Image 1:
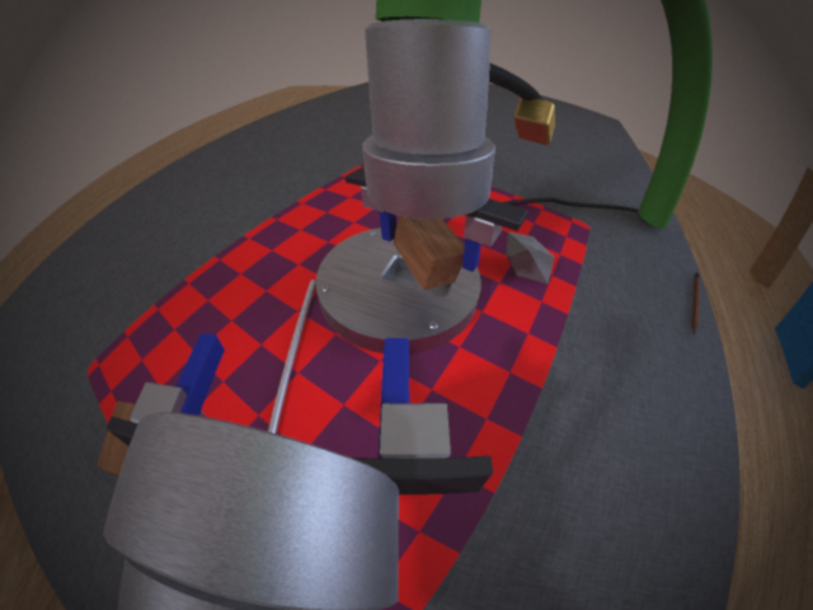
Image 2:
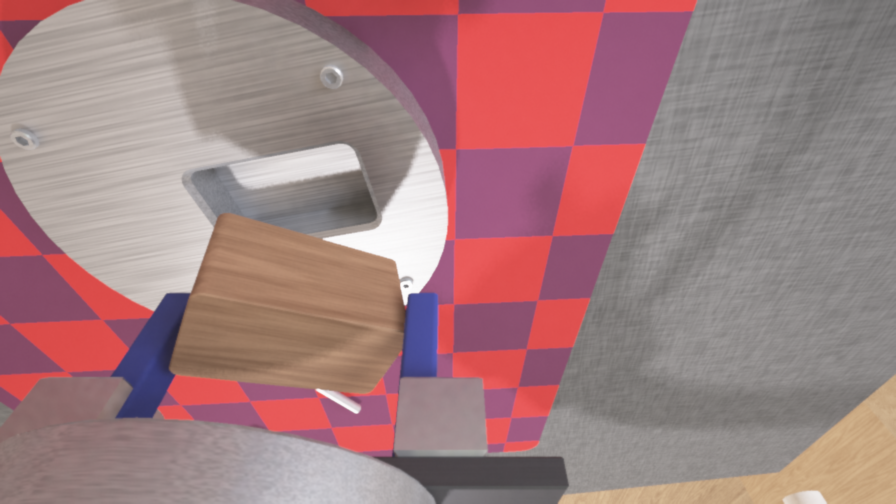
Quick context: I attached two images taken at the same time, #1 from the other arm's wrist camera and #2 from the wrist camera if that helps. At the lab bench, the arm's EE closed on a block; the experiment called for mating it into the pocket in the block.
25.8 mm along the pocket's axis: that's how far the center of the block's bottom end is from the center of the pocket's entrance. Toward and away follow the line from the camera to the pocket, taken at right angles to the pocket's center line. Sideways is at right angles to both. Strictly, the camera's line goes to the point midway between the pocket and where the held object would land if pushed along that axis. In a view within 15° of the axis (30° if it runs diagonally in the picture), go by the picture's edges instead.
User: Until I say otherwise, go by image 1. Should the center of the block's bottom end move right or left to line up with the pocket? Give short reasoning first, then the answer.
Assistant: Leading end at (423, 261), pocket at (419, 274)
Gap along the axis ≈ 25.8 mm
Pushed straight in, it lands at (421, 284)
Its miss has a component of 3.0 px right
Scale that way ≈ 1.16 px/mm
Offset = 3.0 / 1.16 = 2.6 mm
Answer: left

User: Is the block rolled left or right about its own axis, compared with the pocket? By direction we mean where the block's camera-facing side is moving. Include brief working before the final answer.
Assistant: Across its leading end, its midline runs from (406, 265) to (439, 257)
Matched to the pocket, that would run from (416, 273) to (430, 250)
So it's rolled about 41° left
Answer: left

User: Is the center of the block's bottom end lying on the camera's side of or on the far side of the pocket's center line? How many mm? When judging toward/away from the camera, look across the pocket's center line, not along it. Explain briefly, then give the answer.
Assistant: Image 1: leading end at (423, 261), pocket at (419, 274)
Image 2: leading end at (302, 272), pocket at (287, 202)
Let g be the gap along the axis, d the offset away from image 1's camera, and s the offset to the right in image 1
s ≈ 2.6 mm
In image 1 it looks 10.5 mm out along the axis: 0.74 g + 0.67 d = 10.5
In image 2 it looks 19.6 mm out along the axis: 0.63 g - 0.4 d - 0.67 s = 19.6
Solving: g = 25.8 mm, d = -12.8 mm
Answer: camera's side, 12.8 mm

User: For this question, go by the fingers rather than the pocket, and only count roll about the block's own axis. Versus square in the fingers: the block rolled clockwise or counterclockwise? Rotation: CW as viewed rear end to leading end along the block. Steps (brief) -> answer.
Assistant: Across its leading end, its midline runs from (406, 265) to (439, 257)
Square in the fingers, that would run from (413, 271) to (432, 252)
So it's rolled about 31° clockwise
Answer: clockwise

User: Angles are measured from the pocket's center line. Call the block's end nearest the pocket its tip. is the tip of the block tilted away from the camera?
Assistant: yes

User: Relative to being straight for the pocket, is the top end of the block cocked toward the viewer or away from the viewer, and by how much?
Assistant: Toward the viewer, 3°

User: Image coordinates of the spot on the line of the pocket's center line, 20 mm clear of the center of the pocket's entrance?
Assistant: (420, 256)

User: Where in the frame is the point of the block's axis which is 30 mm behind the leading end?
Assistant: (432, 232)

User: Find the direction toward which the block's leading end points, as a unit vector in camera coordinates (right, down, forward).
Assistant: [-0.18, 0.61, 0.77]

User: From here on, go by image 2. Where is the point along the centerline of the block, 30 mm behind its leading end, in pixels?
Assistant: (297, 347)

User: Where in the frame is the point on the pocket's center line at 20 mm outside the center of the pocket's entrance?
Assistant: (272, 238)

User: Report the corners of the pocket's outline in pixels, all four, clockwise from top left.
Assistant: (182, 176), (350, 144), (379, 224), (235, 249)

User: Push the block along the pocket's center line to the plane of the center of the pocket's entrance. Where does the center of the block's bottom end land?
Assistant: (317, 223)
